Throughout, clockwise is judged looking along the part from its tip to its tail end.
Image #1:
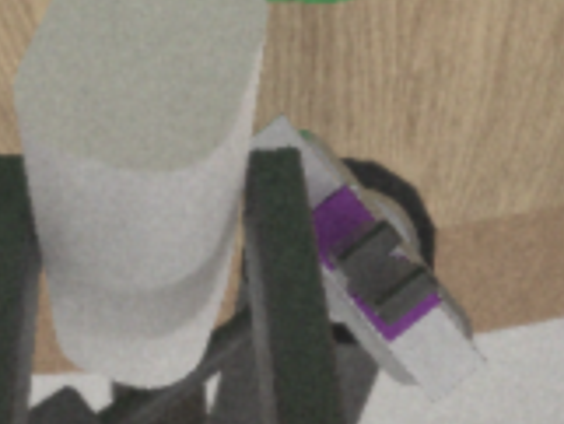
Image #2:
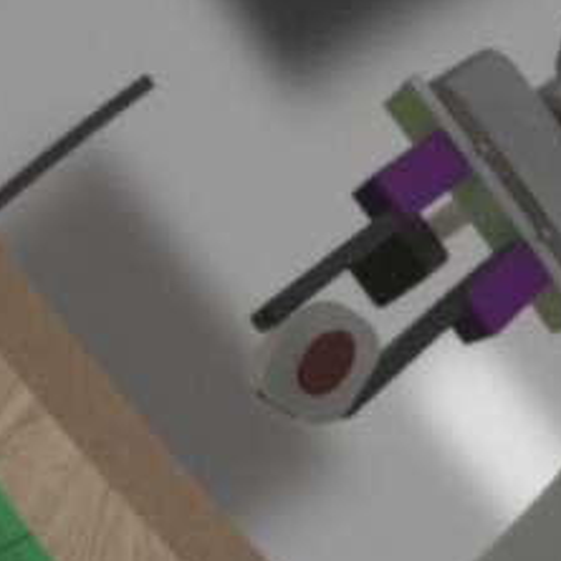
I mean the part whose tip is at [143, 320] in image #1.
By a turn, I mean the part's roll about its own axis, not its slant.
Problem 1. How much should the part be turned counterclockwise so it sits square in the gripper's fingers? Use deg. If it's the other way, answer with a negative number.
-19
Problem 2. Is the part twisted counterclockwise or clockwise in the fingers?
Counterclockwise
